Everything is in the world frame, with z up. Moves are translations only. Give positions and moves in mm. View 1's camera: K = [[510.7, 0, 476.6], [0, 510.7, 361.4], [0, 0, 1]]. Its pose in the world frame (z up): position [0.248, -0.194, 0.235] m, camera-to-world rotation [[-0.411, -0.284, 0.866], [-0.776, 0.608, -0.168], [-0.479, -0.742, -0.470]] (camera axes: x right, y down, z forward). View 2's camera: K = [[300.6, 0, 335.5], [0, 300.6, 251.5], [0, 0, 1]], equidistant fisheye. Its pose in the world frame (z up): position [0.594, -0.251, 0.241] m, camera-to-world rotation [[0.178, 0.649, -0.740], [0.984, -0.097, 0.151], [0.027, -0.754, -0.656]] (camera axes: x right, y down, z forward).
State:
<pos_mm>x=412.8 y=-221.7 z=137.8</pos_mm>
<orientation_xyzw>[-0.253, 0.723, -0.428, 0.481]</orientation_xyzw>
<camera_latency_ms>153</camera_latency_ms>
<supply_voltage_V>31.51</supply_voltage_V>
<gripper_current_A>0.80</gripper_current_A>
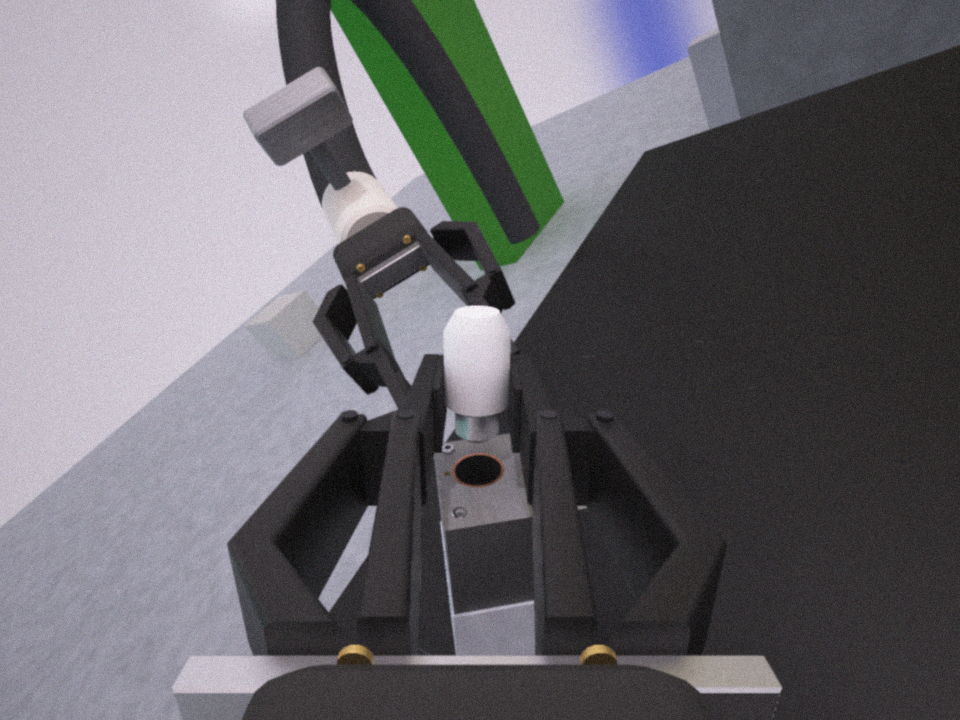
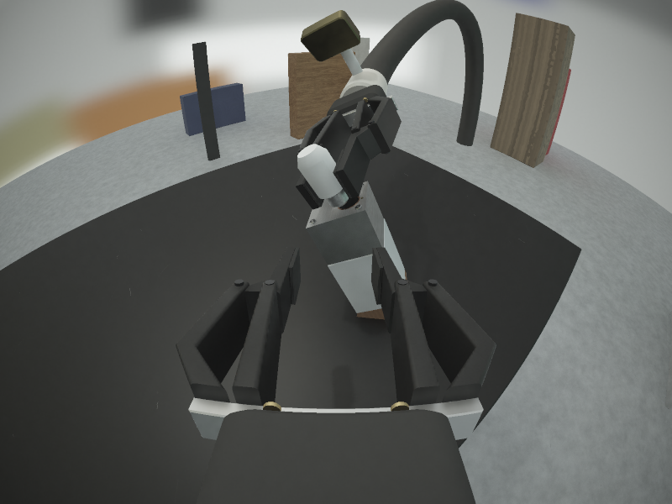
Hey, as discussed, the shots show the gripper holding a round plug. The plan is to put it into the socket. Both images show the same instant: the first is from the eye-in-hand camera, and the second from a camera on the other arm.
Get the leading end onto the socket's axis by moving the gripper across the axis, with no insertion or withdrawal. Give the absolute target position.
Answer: x=403.4 y=-217.2 z=138.5
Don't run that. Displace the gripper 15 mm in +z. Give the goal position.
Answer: x=412.8 y=-221.7 z=152.8
